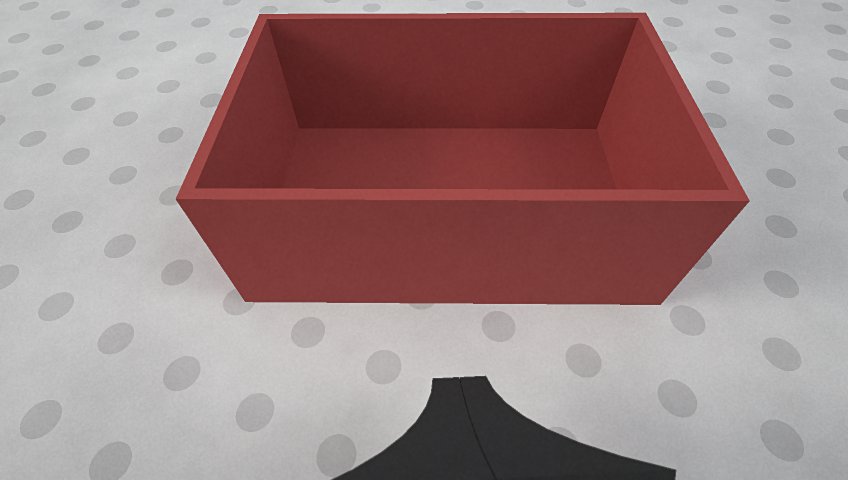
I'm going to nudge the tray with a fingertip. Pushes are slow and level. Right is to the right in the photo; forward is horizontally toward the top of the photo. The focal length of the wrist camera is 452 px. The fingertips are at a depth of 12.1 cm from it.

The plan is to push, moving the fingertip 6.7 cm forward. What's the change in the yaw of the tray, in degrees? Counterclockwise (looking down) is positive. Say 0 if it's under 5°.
0

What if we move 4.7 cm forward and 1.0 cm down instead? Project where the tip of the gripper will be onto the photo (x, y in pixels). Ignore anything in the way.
(451, 265)

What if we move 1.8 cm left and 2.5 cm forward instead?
(394, 305)

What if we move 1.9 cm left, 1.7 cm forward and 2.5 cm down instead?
(396, 363)

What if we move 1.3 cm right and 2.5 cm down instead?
(495, 416)

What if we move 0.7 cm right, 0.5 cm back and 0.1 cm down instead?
(487, 409)
